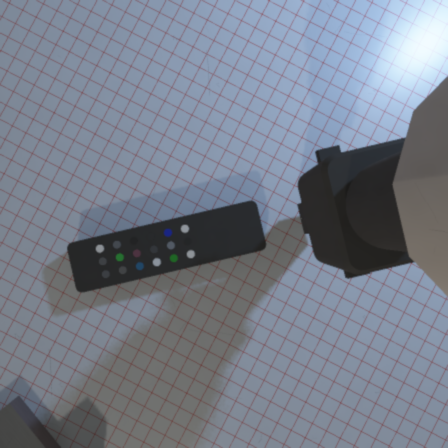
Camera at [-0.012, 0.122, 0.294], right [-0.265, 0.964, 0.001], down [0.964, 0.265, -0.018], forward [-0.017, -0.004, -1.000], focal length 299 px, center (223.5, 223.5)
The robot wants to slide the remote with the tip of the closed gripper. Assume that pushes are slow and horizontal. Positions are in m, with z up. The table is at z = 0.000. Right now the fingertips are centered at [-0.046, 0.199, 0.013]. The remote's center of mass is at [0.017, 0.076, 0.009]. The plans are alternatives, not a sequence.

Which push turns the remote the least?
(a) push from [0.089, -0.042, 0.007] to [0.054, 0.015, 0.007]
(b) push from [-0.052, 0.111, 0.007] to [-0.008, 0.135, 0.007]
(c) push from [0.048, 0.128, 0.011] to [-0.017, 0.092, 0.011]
(a)

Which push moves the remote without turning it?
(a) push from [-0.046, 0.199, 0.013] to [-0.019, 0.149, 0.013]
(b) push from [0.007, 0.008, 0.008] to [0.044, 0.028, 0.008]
(a)

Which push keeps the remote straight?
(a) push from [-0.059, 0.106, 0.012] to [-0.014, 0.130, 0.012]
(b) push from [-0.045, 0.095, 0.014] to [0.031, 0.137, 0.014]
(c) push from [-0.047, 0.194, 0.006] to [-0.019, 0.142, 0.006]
(c)

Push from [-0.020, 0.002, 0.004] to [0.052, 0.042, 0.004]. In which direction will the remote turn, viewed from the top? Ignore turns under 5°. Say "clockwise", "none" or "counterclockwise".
counterclockwise

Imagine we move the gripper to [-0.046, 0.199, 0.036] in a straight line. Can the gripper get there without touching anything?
Yes
